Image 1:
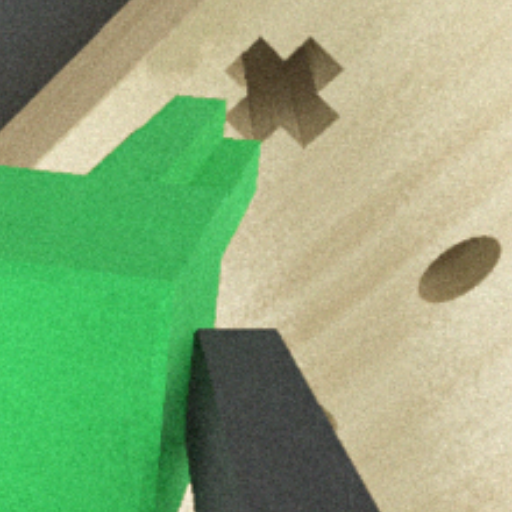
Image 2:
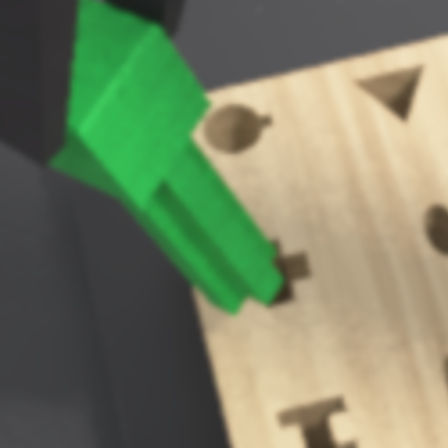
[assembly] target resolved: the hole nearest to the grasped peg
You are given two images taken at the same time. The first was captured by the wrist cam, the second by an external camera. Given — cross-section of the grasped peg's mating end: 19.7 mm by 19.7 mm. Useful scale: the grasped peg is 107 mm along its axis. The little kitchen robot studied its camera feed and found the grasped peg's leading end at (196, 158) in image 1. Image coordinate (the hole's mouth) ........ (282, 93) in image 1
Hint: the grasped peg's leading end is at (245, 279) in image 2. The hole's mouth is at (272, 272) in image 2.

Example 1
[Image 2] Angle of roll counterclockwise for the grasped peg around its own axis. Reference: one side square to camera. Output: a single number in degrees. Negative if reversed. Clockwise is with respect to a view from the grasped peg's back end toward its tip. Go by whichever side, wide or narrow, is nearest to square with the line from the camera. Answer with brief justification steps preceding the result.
Across its tip, its midline runs from (225, 309) to (264, 249)
Square to the camera, that would run from (216, 302) to (273, 256)
So it's rolled about 22° counterclockwise
So: +22
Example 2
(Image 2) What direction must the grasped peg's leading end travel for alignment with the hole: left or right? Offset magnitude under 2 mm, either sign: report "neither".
right
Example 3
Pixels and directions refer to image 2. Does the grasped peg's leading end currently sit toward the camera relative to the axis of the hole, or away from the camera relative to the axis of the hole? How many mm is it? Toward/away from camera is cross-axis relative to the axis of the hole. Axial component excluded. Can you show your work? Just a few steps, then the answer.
Image 2: tip at (245, 279), hole at (272, 272)
Image 1: tip at (196, 158), hole at (282, 93)
Let g be the gap along the axis, d the offset away from image 2's camera, and s the offset to the right in image 2
s ≈ -7.3 mm
In image 2 it looks -0.5 mm out along the axis: 0.5 g + 0.86 d + 0.01 s = -0.5
In image 1 it looks 6.4 mm out along the axis: 0.33 g - 0.41 d + 0.85 s = 6.4
Solving: g = 21.8 mm, d = -13.2 mm
So: 13.2 mm toward
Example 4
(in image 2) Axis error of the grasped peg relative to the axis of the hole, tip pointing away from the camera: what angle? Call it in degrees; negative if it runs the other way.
+1
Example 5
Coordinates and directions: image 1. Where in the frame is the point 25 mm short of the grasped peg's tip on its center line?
(168, 194)
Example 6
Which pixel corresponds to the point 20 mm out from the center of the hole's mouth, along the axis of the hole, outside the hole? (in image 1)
(292, 135)
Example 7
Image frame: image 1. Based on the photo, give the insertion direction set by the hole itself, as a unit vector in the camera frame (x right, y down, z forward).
[0.09, -0.48, 0.87]
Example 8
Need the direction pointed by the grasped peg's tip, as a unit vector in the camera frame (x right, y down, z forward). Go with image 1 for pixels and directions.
[0.27, -0.31, 0.91]
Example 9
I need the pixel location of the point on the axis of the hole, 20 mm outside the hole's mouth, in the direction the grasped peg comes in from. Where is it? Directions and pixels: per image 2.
(266, 233)
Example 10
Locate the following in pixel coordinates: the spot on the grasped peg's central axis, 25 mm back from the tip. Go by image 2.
(210, 236)
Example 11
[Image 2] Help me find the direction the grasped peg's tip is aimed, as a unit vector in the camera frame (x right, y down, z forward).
[0.26, 0.47, 0.84]
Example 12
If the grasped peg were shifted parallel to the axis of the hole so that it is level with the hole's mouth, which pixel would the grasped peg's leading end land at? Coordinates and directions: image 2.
(253, 320)
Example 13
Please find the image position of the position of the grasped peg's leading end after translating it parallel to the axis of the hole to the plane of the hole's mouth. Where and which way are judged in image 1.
(194, 111)
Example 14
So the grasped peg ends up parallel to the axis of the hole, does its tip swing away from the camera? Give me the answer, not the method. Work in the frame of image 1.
no
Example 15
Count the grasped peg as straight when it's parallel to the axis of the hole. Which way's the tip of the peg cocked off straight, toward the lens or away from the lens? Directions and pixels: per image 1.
Away
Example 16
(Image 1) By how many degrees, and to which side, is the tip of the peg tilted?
8° to the right
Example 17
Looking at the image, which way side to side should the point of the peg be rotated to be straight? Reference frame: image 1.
Left
